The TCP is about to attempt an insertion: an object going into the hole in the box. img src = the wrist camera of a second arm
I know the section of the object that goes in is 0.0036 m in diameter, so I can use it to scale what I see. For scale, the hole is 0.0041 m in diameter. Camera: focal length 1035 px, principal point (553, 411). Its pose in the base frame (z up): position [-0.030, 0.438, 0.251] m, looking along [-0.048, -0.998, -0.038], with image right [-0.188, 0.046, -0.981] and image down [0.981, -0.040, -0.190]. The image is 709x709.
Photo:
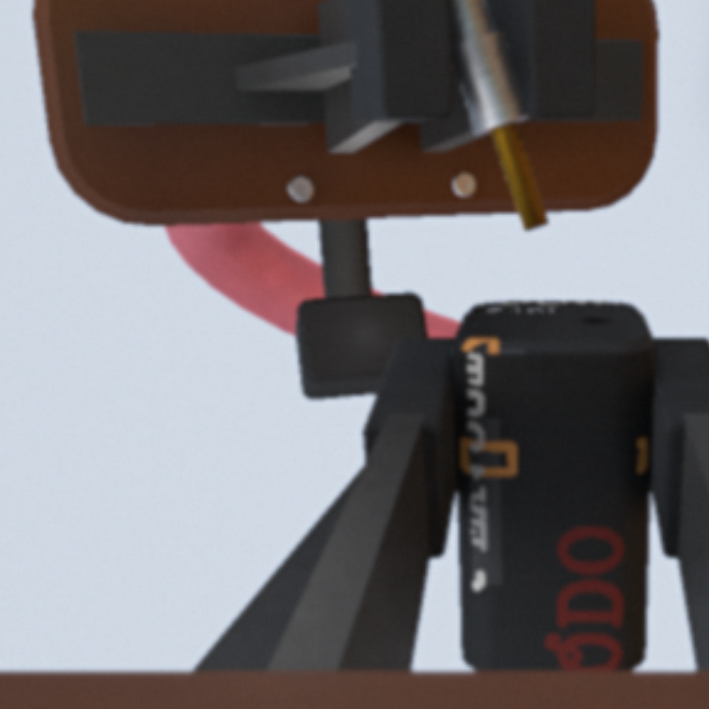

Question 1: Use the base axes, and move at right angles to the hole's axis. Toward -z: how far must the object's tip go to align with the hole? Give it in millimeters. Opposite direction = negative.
8.0
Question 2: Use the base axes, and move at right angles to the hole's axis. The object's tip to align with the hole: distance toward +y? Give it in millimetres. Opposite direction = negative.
3.8
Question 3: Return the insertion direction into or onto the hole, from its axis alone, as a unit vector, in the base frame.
[0.92, -0.33, -0.19]
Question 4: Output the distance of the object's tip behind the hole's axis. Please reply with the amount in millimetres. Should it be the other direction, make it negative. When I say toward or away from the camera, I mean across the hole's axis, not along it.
3.5
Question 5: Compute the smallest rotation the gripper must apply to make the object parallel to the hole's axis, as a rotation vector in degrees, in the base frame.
[-7, -17, -4]
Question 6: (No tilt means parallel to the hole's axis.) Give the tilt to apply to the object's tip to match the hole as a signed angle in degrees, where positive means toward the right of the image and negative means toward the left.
-19°
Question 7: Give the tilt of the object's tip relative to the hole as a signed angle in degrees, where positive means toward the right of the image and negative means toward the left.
+19°
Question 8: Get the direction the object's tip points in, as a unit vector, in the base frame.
[0.84, -0.23, -0.50]
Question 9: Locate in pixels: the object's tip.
(537, 228)
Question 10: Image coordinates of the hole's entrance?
(598, 320)
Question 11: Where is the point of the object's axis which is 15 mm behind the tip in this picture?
(500, 116)
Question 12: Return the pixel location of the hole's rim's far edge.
(597, 317)
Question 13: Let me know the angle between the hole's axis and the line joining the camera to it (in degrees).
78
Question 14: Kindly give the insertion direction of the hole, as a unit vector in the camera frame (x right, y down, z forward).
[0.00, 0.96, 0.29]
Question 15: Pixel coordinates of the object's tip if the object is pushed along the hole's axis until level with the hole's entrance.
(537, 315)
